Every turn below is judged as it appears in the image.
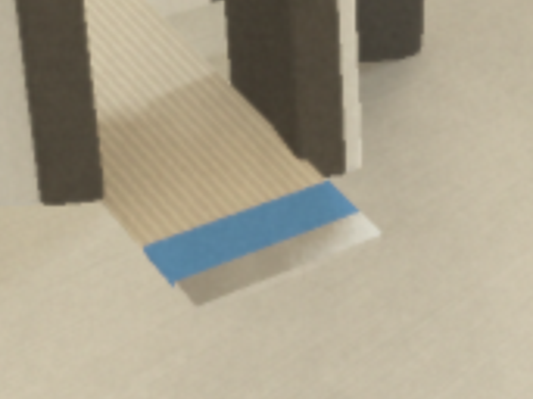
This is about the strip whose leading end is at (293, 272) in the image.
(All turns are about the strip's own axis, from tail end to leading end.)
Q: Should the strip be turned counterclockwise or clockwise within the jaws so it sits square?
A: clockwise
